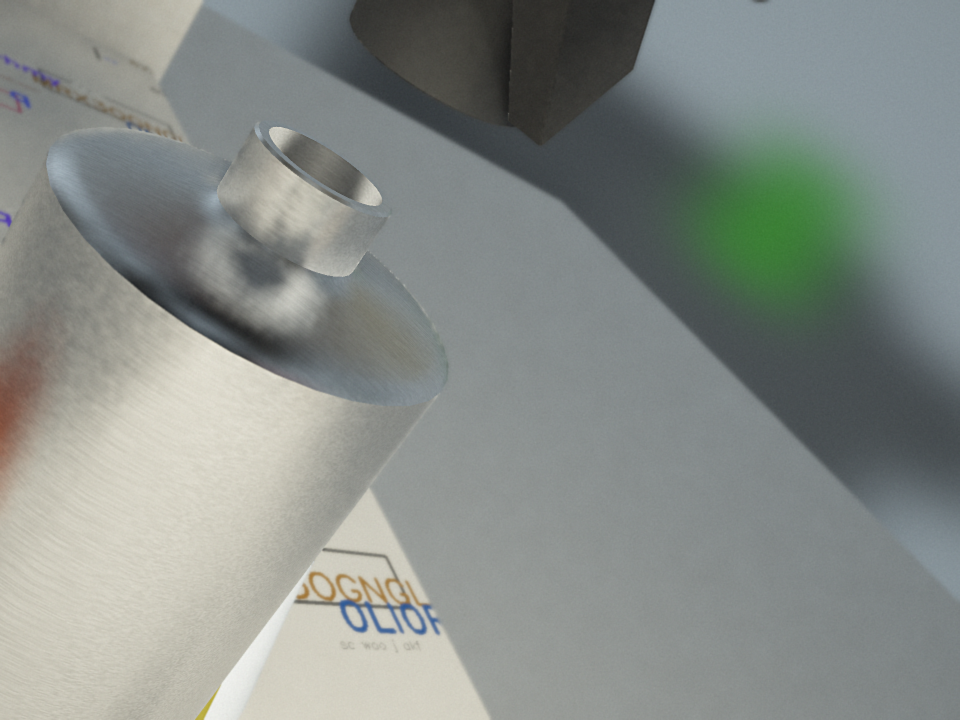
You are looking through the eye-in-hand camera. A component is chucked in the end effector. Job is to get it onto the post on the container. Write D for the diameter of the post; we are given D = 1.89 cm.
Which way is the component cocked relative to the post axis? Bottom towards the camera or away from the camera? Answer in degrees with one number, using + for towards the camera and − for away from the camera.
-9
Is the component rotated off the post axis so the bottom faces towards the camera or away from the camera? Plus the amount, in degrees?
9° away
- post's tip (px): (327, 166)
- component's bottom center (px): (442, 69)
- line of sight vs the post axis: 75°
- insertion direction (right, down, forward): [-0.57, 0.75, 0.32]
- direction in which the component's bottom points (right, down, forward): [-0.49, 0.73, 0.49]
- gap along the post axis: 17.0 mm
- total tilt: 11°
